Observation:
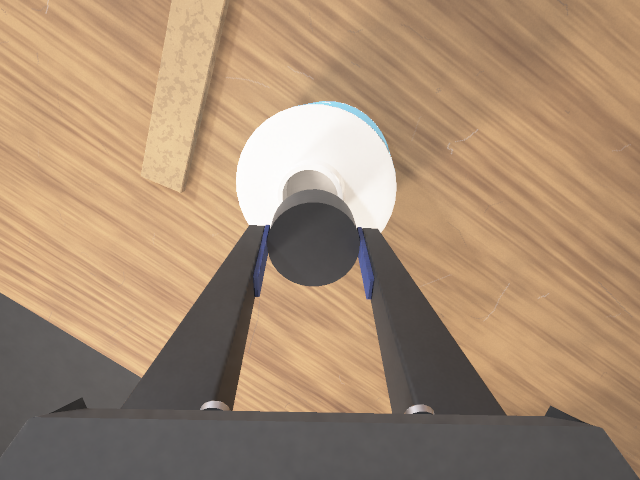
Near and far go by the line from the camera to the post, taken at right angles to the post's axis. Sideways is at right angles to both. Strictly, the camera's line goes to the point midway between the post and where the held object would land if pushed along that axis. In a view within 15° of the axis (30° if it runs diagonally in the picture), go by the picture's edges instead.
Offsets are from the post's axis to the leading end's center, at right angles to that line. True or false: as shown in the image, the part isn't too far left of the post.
True
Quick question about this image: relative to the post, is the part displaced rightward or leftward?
It's displaced rightward.
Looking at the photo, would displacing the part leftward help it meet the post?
Yes
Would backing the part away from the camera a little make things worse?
Yes
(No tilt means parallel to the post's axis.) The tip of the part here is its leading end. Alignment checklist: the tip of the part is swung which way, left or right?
left
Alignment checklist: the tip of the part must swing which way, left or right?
right
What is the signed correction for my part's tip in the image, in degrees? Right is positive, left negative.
8.3°
